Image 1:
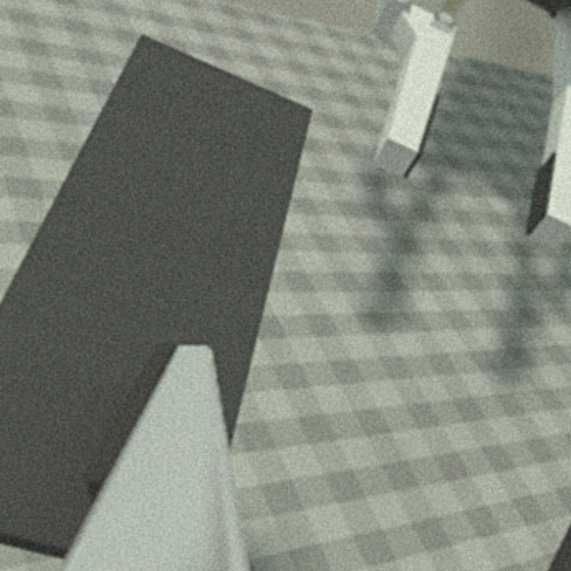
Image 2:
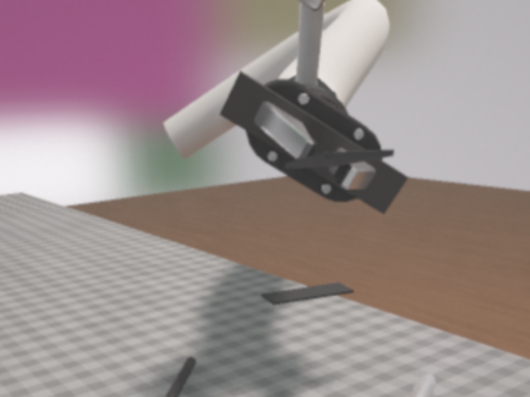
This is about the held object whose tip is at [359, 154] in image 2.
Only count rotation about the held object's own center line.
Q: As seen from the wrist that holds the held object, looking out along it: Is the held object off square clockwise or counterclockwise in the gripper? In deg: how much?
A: 31 degrees clockwise
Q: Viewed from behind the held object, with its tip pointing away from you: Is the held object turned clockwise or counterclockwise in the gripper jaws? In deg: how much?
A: 31 degrees clockwise
